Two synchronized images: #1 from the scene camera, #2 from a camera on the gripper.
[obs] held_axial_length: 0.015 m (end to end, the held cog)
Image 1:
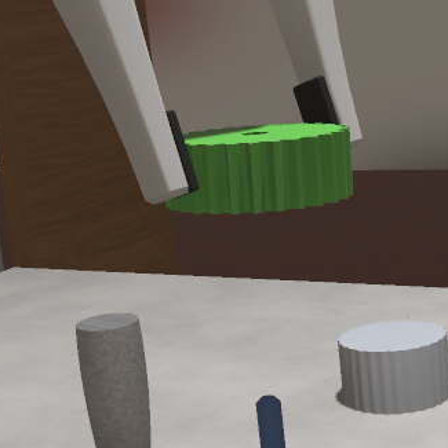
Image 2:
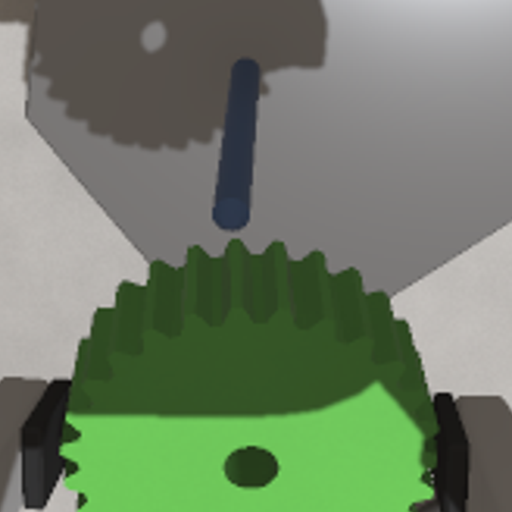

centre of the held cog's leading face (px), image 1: (259, 199)
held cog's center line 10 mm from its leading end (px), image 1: (256, 156)
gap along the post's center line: 47 mm
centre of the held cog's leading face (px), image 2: (248, 391)
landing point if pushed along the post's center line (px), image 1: (279, 392)
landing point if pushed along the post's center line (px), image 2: (257, 218)
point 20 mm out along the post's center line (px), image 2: (224, 283)
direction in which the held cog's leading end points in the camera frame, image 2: [-0.10, -0.27, 0.96]
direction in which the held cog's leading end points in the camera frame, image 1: [0.07, 0.98, 0.19]
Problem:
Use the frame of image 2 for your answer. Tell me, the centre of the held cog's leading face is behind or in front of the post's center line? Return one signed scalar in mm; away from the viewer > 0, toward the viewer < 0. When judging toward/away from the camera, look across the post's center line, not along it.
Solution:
-1
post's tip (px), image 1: (267, 397)
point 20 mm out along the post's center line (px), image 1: (258, 316)
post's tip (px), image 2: (230, 218)
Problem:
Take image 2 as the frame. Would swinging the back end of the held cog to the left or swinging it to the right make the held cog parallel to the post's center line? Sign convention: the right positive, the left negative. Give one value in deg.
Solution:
-3
